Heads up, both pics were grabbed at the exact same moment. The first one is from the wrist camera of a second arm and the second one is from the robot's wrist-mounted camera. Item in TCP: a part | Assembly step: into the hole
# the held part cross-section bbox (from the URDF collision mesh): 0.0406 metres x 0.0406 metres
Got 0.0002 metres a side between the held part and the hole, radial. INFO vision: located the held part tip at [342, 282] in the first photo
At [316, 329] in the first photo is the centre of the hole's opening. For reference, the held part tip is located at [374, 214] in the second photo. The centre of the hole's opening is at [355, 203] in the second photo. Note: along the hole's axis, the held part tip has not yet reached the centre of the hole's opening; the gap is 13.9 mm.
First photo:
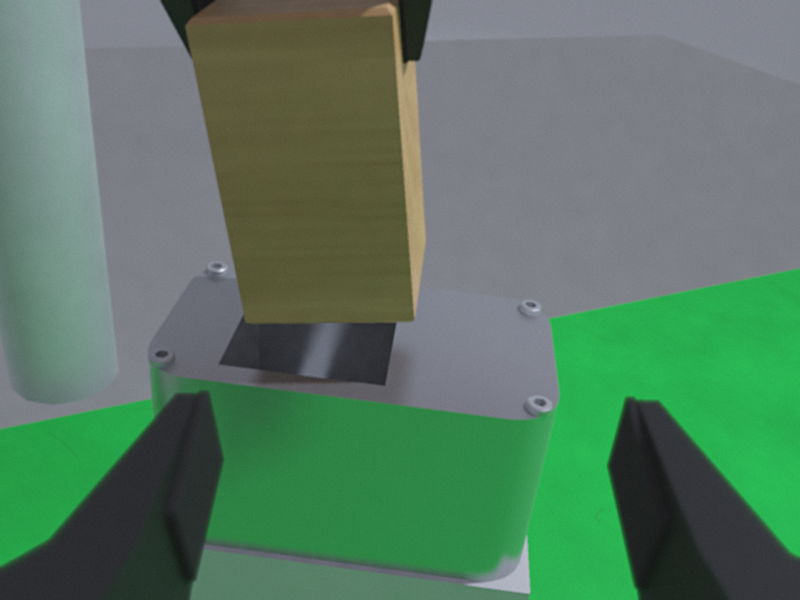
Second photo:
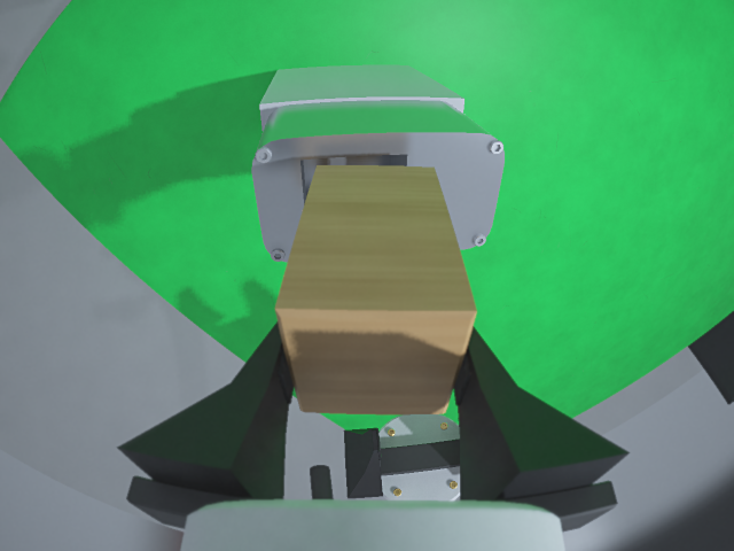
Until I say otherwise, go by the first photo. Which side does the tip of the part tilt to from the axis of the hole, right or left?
Right
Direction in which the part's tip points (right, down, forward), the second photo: [0.02, -0.65, 0.76]
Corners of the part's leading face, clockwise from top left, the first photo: [285, 249], [421, 246], [410, 322], [252, 323]
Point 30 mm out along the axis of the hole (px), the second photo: [365, 245]
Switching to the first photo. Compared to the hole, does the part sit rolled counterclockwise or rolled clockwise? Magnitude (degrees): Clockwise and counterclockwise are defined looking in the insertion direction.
0°
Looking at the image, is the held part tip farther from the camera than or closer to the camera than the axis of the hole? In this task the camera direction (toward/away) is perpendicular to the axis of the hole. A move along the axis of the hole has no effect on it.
Farther
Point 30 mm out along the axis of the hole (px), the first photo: [321, 227]
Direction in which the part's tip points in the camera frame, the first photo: [0.07, 0.85, 0.52]
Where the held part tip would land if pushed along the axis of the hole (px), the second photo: [369, 197]
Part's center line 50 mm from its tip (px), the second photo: [374, 310]
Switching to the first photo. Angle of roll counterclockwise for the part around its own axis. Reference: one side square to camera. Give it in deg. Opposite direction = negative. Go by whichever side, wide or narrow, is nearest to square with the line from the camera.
-12
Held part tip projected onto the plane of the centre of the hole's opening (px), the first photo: [339, 327]
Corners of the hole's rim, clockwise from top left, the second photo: [300, 160], [407, 154], [401, 242], [308, 249]
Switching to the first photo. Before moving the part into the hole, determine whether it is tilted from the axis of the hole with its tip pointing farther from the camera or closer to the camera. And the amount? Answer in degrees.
0°
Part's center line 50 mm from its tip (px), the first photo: [318, 91]
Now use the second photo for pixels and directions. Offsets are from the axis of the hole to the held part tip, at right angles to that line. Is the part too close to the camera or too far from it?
Too close
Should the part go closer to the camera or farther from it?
Farther
